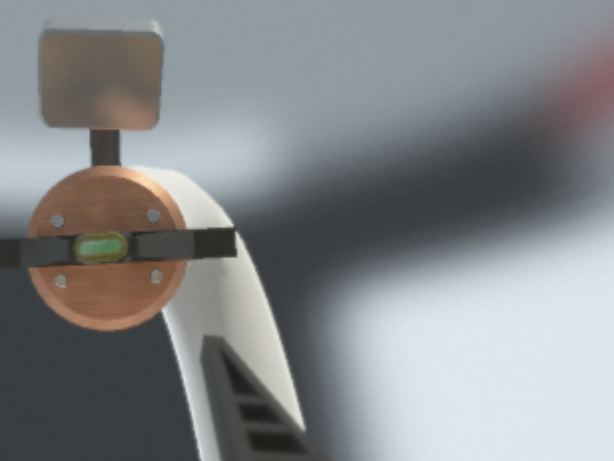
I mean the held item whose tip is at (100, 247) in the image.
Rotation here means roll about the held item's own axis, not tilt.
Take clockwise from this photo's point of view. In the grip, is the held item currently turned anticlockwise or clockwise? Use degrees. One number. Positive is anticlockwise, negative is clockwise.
2
